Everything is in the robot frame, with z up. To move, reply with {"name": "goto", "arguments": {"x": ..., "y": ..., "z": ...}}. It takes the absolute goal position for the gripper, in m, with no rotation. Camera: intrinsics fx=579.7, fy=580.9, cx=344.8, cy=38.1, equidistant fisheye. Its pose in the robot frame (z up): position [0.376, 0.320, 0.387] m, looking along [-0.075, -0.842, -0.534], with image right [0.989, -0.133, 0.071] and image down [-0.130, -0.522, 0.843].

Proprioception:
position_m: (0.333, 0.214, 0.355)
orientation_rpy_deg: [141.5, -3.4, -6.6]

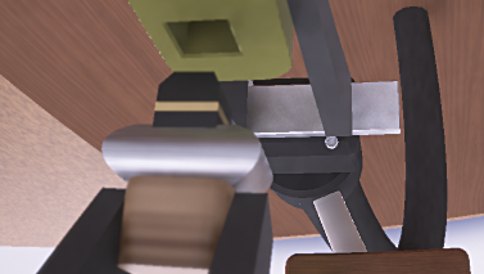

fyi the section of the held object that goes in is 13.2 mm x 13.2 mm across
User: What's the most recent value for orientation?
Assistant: [141.5, -3.4, -6.6]
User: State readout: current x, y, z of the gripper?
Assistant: (0.333, 0.214, 0.355)
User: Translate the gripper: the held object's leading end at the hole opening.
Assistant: {"name": "goto", "arguments": {"x": 0.334, "y": 0.216, "z": 0.346}}
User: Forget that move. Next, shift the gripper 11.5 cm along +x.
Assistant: {"name": "goto", "arguments": {"x": 0.448, "y": 0.214, "z": 0.355}}
